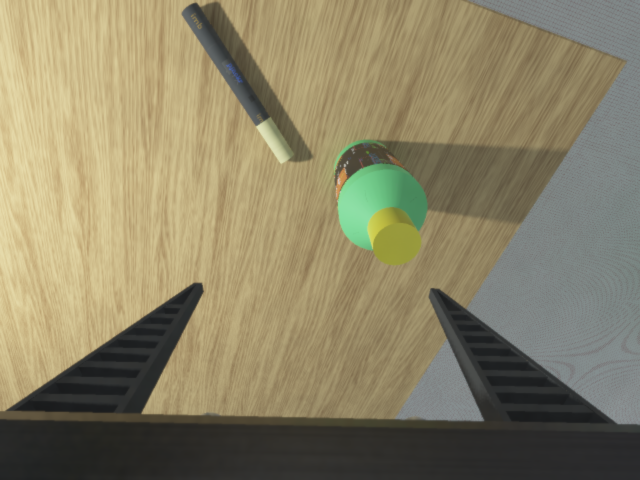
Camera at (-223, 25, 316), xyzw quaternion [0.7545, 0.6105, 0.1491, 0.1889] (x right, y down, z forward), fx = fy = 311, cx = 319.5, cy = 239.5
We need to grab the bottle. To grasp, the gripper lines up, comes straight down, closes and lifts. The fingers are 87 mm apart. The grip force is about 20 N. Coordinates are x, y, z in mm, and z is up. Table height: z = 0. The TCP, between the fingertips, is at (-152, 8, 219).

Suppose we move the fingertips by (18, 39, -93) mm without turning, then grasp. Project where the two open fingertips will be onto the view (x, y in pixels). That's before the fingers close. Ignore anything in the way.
(316, 214) and (447, 218)

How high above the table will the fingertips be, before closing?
126 mm

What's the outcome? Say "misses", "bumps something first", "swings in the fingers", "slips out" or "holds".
holds

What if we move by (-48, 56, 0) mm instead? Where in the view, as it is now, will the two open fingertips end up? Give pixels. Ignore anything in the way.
(320, 124) and (613, 132)

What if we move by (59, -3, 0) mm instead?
(244, 387) and (428, 391)

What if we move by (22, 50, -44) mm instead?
(337, 254) and (503, 258)

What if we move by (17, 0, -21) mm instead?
(232, 290) and (417, 294)
